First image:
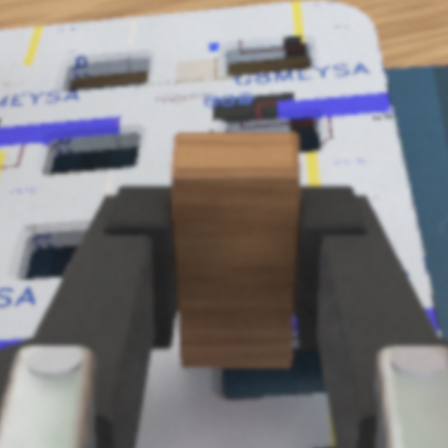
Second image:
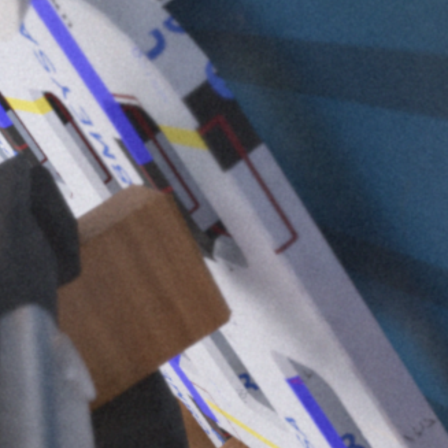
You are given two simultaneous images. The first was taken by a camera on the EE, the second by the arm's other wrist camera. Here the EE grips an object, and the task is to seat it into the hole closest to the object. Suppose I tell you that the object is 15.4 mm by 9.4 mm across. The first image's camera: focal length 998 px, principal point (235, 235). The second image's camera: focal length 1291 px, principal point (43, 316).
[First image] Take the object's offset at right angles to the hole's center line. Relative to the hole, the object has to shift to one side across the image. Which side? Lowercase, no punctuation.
right

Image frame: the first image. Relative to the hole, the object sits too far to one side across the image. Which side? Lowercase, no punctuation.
left

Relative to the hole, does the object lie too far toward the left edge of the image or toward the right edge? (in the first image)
It lies too far toward the left edge.

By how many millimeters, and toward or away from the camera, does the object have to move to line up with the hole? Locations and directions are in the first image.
1.0 mm toward the camera.

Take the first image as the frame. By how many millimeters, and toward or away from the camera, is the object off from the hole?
1.0 mm away from the camera.

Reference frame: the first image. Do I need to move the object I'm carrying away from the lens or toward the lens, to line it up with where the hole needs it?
I need to move it toward the lens.

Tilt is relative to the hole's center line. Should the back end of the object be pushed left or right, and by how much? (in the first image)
Left, 6°
